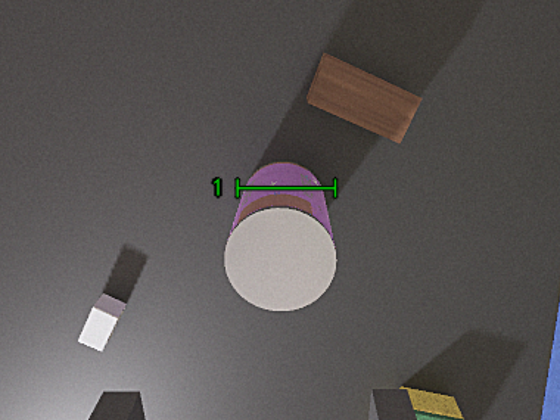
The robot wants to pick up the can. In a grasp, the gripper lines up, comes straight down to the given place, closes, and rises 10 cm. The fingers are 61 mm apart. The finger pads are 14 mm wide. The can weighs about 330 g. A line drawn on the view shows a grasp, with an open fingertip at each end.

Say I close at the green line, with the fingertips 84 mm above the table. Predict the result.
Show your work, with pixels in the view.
Open fingertips: (237, 188) and (335, 188)
Way in: clear.
The fingers overlap it by 38 mm from their tips.
They meet a corner or a slope.
That's too steep for friction to hold.
Answer: It slips out as the fingers close.
